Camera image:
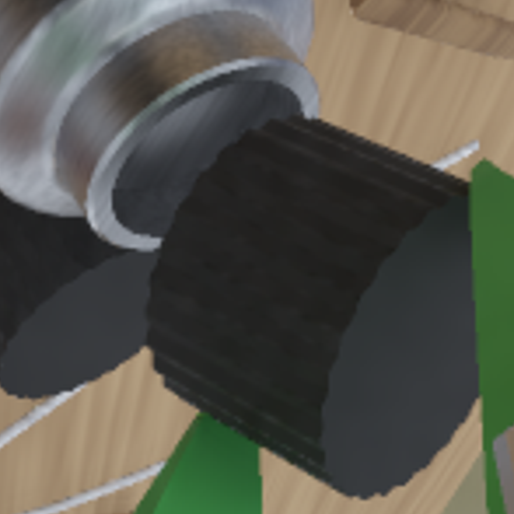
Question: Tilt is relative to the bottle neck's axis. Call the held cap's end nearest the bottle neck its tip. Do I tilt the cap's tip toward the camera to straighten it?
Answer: Yes.

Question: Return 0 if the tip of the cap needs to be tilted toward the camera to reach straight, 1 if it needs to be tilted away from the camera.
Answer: 0

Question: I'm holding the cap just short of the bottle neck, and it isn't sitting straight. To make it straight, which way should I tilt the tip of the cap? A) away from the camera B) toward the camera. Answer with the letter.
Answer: B

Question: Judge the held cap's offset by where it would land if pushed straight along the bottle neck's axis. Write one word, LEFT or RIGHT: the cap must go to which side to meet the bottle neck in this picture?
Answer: RIGHT

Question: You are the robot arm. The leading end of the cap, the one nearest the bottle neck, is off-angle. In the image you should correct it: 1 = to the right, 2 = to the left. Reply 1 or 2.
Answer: 1

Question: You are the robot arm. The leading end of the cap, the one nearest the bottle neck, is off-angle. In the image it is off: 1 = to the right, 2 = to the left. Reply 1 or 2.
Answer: 2

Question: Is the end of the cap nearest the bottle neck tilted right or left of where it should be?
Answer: left

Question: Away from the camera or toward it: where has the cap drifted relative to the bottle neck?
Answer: Away from it
